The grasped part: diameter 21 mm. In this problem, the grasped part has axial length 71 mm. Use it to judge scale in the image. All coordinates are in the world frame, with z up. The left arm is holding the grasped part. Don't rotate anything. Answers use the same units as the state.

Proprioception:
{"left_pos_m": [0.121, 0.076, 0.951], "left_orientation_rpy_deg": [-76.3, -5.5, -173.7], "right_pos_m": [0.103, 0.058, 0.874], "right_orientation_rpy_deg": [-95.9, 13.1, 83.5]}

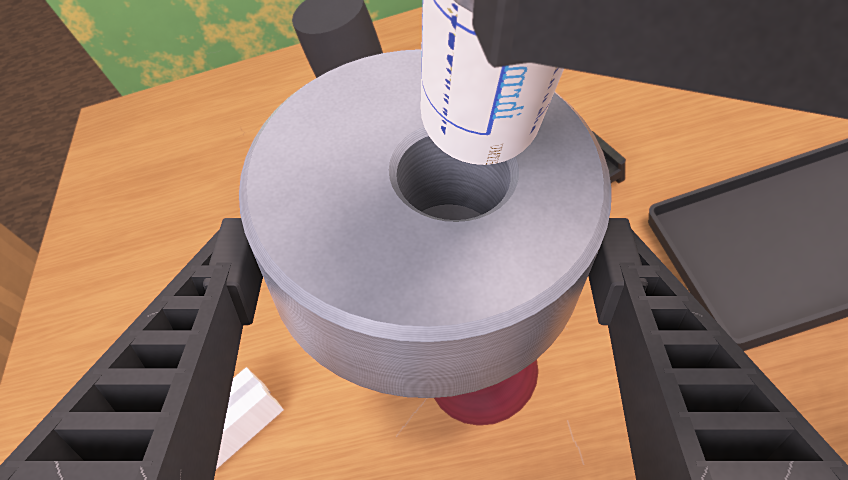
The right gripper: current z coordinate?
0.874 m

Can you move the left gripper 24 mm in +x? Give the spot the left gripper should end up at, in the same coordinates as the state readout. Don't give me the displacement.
[0.145, 0.076, 0.951]
